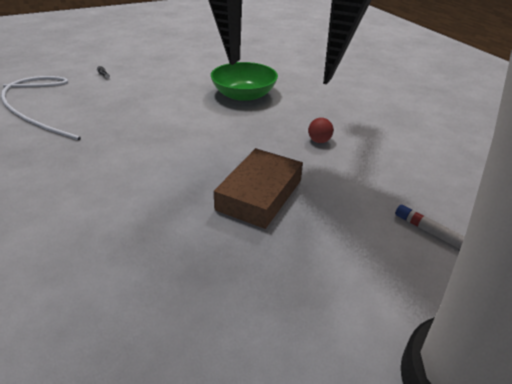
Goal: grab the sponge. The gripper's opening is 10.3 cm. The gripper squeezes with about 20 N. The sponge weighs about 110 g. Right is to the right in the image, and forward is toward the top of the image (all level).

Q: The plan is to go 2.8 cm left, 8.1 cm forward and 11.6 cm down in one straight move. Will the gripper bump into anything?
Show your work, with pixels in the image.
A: Path of the gripper's tip: (279, 71) to (251, 128)
Height above the table: 10.7 cm to -1.0 cm
After 13.3 cm, a finger hits the table at (293, 131).
Answer: Yes.
